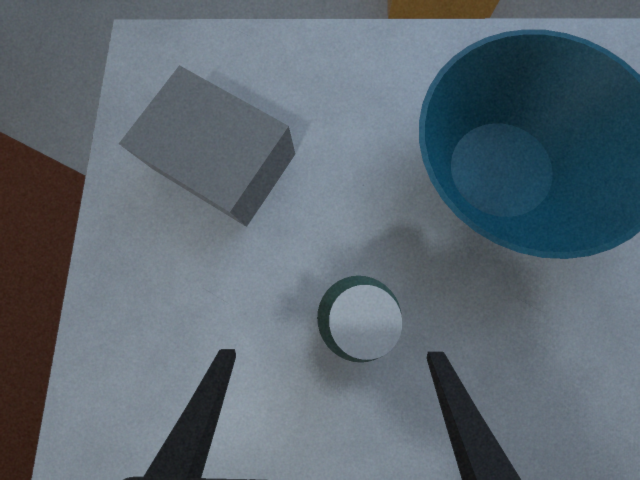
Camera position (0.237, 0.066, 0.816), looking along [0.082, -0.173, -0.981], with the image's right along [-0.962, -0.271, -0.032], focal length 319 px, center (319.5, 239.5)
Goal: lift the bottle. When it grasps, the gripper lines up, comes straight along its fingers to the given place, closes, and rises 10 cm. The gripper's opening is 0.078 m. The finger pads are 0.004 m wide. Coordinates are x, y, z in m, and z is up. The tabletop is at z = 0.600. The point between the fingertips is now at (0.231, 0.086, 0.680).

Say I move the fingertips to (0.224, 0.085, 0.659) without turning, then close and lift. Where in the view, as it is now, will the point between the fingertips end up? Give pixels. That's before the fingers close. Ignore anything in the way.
(346, 349)

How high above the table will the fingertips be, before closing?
0.059 m

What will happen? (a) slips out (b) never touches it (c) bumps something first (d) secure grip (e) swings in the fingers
a

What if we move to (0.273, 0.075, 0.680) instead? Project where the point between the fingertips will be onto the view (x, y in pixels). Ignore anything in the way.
(243, 298)

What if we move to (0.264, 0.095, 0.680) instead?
(248, 351)

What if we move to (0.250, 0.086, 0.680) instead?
(285, 339)

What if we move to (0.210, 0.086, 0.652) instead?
(372, 356)

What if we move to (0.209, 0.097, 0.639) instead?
(366, 375)

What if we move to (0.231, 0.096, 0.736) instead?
(318, 436)

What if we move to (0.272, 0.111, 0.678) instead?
(218, 385)
